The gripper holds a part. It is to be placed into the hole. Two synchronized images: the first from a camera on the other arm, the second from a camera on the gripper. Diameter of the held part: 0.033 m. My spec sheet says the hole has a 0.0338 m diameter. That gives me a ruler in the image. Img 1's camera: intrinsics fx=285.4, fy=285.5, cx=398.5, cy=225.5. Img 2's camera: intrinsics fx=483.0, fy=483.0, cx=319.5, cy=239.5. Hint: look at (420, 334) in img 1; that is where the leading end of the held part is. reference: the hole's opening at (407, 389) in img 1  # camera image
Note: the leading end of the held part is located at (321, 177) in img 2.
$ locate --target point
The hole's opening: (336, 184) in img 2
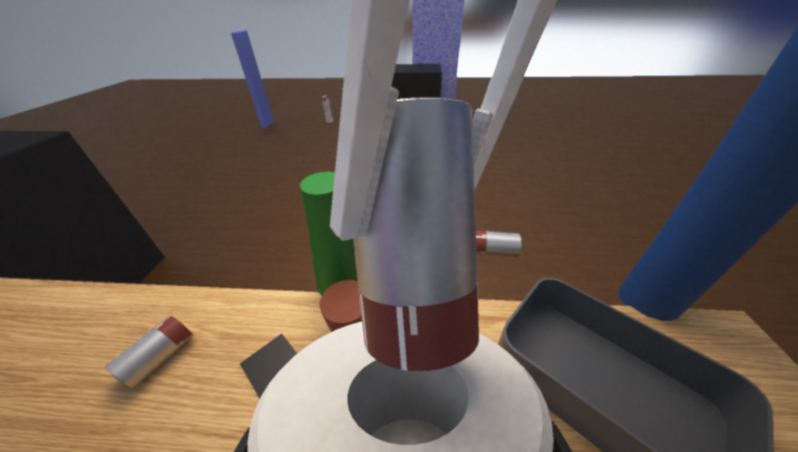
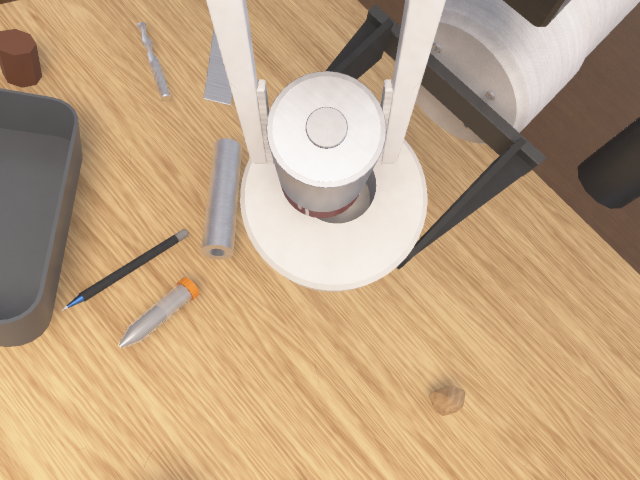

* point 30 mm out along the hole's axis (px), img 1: (404, 289)
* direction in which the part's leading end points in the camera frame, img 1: [0.08, 0.98, 0.16]
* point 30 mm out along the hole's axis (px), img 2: (339, 164)
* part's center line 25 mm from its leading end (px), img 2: (323, 161)
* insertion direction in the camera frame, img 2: [0.00, 0.13, 0.99]
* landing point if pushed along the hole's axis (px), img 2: (321, 185)
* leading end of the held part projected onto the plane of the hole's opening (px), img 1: (421, 376)

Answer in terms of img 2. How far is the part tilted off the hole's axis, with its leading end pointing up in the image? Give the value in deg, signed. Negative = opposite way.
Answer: +2.3

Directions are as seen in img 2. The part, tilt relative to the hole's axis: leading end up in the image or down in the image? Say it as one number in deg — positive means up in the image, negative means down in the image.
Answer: +2.3

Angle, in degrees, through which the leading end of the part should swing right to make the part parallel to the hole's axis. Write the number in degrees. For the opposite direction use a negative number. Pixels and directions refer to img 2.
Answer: +1.1

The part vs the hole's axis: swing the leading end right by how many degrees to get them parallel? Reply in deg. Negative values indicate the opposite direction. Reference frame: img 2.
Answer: +1.1

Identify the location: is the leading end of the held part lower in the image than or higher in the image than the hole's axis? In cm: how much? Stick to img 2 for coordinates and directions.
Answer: 0.05 cm lower

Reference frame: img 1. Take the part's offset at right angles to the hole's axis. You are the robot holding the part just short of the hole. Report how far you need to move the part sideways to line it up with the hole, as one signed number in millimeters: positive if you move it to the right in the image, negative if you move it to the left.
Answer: -4.3 mm

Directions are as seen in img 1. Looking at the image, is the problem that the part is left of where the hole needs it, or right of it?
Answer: It's right of it.

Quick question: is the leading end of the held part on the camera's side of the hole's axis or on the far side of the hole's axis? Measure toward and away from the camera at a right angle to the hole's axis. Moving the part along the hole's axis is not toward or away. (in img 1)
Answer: far side
